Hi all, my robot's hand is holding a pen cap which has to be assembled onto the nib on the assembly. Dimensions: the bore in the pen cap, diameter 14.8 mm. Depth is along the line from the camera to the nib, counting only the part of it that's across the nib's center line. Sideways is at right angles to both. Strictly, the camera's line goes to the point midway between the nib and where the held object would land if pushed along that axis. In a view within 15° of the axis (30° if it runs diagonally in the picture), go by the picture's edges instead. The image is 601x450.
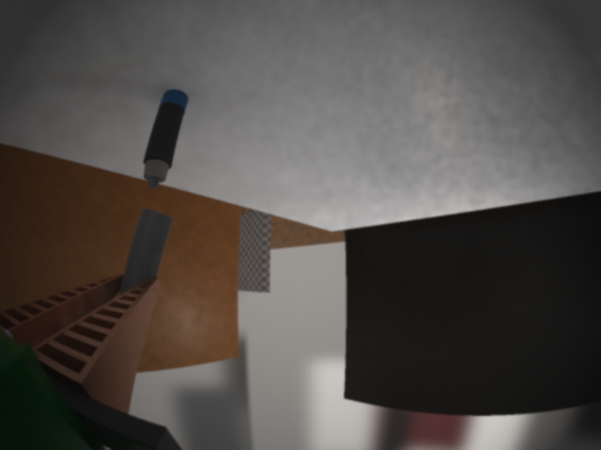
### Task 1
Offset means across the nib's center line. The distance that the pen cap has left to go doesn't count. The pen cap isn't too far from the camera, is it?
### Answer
Yes, it is.

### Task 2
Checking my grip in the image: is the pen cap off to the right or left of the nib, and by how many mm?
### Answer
Right, 5.2 mm

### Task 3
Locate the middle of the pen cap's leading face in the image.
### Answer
[158, 213]

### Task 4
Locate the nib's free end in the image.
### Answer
[152, 187]

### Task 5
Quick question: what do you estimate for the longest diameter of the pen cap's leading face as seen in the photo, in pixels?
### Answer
33

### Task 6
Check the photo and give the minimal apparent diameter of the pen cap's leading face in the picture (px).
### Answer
3

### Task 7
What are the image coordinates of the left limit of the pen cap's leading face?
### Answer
[142, 208]

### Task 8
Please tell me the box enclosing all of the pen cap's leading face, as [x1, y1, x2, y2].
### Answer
[142, 207, 173, 219]

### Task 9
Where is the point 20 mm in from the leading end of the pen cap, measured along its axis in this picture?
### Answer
[146, 250]

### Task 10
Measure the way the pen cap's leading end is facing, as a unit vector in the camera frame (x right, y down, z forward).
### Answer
[0.25, -0.95, 0.19]

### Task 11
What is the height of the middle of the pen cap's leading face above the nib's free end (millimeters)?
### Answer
12.8

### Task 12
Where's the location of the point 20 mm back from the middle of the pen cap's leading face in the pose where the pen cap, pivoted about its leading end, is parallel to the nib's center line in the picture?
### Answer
[154, 251]

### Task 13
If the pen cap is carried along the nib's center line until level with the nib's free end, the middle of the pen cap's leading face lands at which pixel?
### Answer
[161, 190]
